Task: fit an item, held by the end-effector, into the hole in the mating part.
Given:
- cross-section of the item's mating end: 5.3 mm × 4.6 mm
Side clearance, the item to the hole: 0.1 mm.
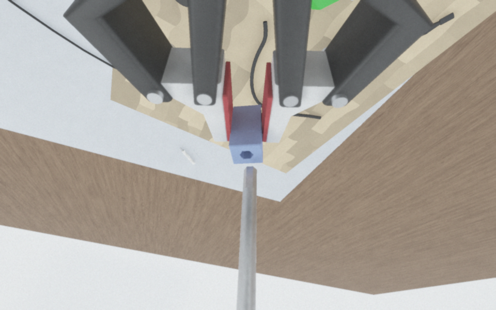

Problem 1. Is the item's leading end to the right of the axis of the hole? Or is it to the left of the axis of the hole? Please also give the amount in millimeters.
1.8 mm right
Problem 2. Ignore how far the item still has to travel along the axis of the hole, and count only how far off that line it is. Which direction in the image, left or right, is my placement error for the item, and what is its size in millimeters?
Right, 1.8 mm
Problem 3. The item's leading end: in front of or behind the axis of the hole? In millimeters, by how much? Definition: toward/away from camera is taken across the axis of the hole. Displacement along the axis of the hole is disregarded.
5.2 mm behind
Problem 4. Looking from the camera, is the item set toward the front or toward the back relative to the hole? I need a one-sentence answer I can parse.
It is set toward the back.
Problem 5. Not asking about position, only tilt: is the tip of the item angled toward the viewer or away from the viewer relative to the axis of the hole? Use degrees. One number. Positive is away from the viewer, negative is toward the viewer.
0
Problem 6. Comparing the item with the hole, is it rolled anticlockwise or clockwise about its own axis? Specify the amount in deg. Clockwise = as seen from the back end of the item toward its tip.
Hard to tell from this view: probably between 24° clockwise and 4° anticlockwise. A closer look or another angle would help.
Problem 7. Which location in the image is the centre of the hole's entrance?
[246, 155]
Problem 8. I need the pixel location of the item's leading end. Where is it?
[250, 169]
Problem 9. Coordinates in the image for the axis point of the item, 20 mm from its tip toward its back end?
[248, 215]
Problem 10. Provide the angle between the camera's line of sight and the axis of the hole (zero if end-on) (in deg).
51
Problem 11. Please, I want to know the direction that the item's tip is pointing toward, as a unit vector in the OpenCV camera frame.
[0.03, -0.77, 0.64]
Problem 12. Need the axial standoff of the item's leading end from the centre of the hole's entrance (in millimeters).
2.9
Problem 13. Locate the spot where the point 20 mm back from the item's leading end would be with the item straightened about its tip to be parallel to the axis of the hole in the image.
[248, 215]
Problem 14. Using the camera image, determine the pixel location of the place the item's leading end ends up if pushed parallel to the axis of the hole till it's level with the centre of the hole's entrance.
[250, 163]
